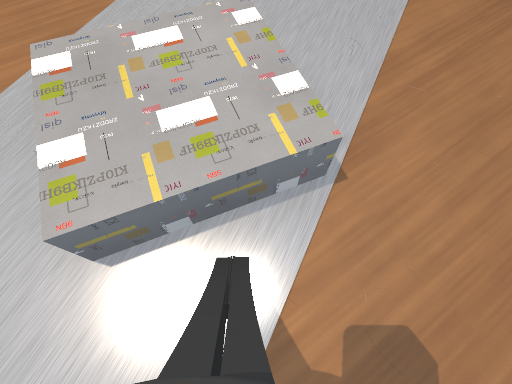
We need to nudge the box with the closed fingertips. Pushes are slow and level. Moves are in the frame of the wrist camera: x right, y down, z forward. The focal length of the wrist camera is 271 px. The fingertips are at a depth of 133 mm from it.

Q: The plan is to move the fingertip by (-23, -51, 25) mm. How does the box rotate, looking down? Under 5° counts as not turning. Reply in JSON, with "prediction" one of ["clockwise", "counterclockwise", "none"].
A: {"prediction": "none"}
